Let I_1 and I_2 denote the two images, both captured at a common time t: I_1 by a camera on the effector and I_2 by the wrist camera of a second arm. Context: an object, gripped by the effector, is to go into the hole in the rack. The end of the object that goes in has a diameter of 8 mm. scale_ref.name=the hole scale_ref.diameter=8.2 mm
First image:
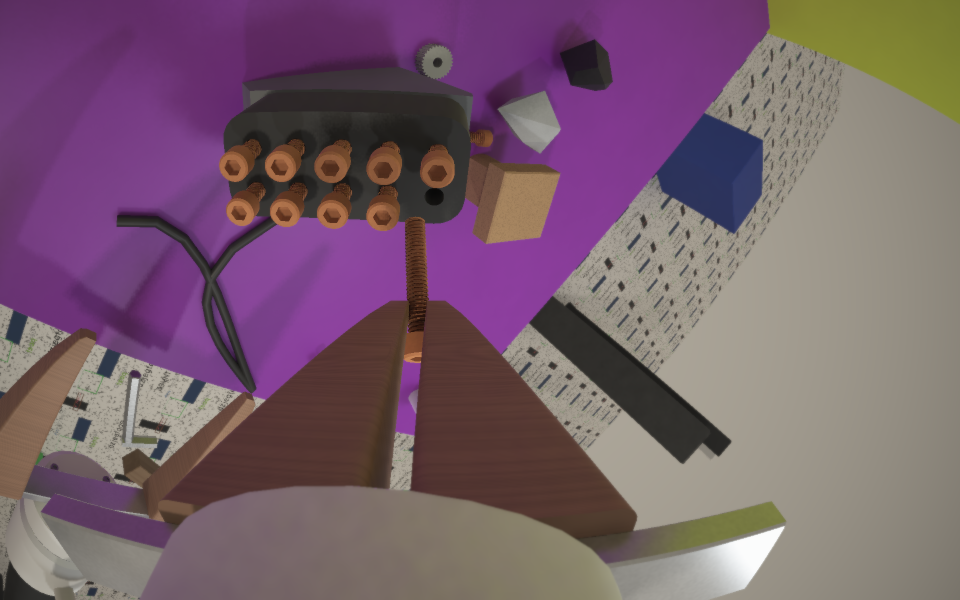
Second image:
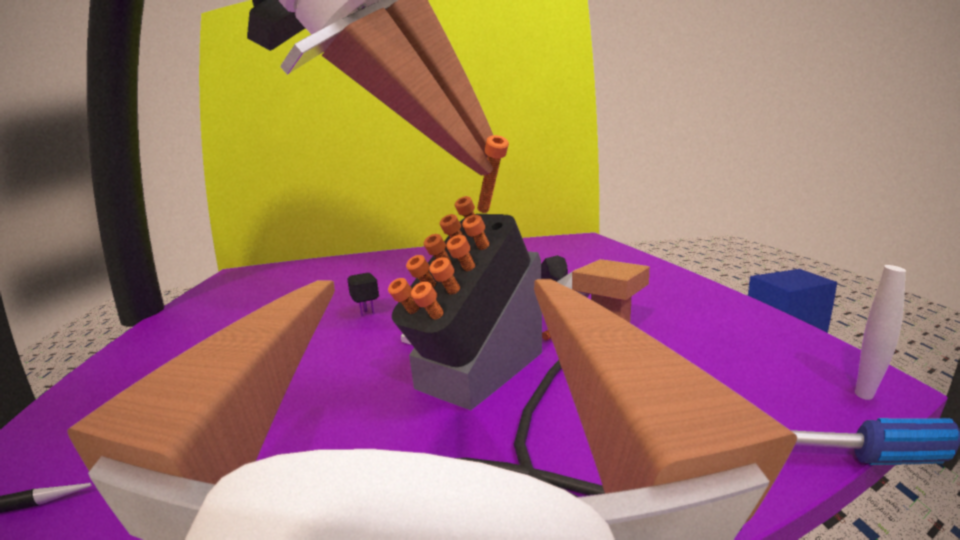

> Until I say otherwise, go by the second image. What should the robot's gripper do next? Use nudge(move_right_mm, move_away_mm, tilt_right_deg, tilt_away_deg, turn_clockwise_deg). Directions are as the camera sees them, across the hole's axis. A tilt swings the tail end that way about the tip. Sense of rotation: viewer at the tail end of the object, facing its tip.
nudge(3.6, 6.1, -26, 18, 0)
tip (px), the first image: (415, 221)
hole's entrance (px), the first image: (434, 196)
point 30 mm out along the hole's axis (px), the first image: (432, 231)
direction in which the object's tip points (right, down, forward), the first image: [-0.09, -0.93, 0.35]
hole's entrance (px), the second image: (496, 226)
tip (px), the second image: (483, 209)
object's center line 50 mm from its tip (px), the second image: (497, 145)
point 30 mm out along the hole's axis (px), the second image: (481, 190)
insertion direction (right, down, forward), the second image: [0.35, 0.68, 0.64]
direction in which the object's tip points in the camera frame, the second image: [-0.16, 0.59, 0.79]
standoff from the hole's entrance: 20 mm
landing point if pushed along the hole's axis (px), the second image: (494, 233)
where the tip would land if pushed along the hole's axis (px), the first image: (417, 198)
